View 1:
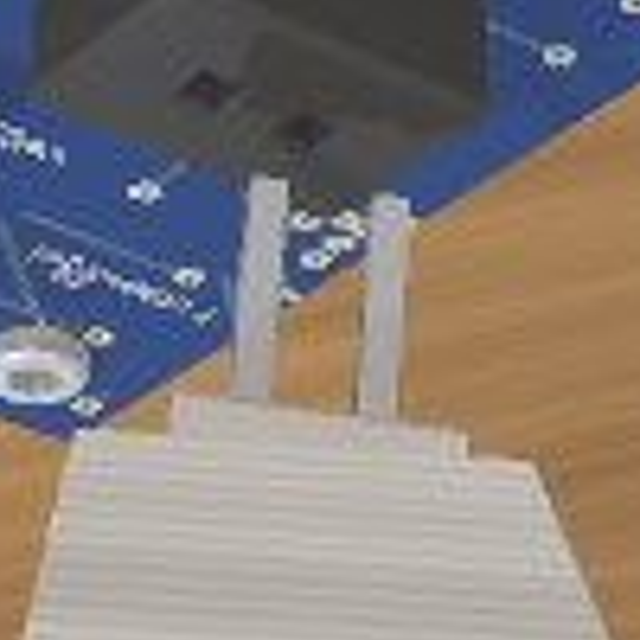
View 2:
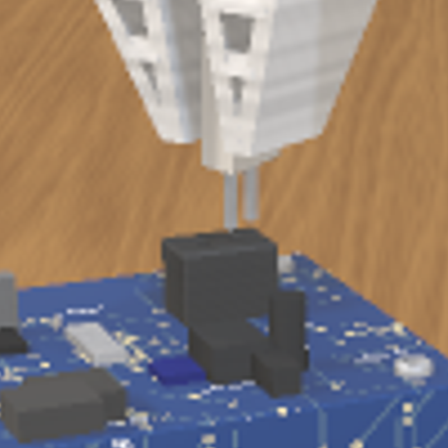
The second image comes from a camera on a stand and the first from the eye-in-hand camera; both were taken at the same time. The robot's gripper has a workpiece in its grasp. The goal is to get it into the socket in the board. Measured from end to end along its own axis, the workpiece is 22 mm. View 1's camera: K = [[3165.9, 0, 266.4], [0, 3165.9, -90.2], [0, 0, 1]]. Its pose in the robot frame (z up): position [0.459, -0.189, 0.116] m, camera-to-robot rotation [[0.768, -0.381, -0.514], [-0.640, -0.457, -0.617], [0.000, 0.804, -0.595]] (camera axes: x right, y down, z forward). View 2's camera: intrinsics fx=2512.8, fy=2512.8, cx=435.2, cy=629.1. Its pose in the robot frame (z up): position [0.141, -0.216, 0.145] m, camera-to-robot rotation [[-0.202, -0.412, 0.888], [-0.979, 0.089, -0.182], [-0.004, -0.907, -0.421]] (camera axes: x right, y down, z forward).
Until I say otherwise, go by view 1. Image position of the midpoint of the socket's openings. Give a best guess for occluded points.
(260, 115)

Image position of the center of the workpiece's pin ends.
(329, 194)

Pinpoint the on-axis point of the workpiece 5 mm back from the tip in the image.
(314, 358)

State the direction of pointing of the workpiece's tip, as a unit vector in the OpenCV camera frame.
[0.09, -0.86, 0.50]

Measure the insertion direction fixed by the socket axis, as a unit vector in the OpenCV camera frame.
[0.00, -0.80, 0.60]

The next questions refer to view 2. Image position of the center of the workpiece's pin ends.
(240, 223)

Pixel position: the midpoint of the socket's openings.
(219, 240)

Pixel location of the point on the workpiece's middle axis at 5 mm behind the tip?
(240, 180)

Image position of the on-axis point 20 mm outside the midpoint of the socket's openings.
(211, 58)

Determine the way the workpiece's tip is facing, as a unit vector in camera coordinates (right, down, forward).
[-0.05, 0.84, 0.54]

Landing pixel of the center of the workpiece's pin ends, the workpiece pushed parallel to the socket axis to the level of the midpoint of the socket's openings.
(240, 237)

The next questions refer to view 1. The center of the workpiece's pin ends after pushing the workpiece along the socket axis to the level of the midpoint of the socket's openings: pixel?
(328, 145)

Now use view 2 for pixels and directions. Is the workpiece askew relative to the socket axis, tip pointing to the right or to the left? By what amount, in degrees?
left, 2°

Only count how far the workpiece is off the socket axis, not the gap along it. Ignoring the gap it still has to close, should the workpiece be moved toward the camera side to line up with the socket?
Yes

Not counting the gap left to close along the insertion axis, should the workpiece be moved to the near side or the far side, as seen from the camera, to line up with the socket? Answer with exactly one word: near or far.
near

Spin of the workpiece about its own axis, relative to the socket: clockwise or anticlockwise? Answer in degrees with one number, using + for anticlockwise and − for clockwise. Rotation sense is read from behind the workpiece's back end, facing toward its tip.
29

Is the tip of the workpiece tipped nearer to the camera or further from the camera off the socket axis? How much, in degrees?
further, 8°

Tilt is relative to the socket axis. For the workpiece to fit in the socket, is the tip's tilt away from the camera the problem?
Yes
